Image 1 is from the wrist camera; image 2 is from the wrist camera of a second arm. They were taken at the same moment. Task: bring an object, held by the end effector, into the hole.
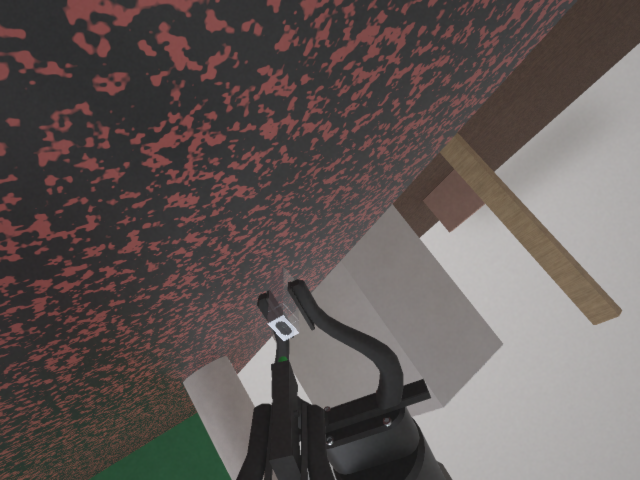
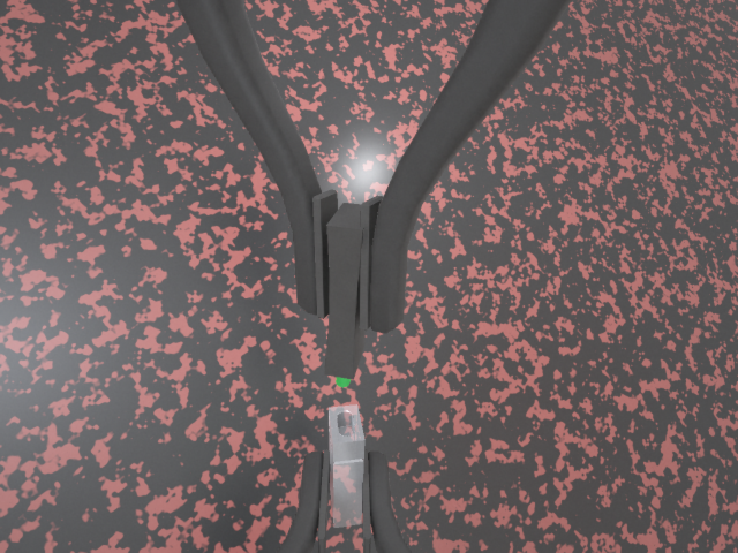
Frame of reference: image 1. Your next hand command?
Twist the object 20.4° anticlockwise, as seen from its back end. Move the object 2 mm nearer to the camera. Then push it straight in.
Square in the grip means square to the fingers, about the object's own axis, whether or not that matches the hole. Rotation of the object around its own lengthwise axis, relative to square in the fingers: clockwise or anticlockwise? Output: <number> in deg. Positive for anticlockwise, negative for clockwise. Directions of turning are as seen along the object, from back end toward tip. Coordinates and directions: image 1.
15.4
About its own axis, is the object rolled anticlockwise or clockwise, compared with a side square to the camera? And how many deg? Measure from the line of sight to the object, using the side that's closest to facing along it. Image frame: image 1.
anticlockwise, 13.6°
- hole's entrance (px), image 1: (283, 328)
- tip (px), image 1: (284, 362)
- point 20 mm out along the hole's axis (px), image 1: (283, 365)
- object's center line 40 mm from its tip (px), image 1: (287, 467)
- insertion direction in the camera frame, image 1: [-0.05, -0.49, 0.87]
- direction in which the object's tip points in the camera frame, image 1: [-0.07, -0.46, 0.89]
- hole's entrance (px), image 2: (345, 423)
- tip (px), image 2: (344, 377)
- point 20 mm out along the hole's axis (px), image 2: (346, 365)
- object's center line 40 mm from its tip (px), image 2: (352, 221)
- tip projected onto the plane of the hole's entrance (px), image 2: (344, 427)
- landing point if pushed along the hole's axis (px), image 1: (284, 331)
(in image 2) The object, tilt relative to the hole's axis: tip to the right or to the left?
left
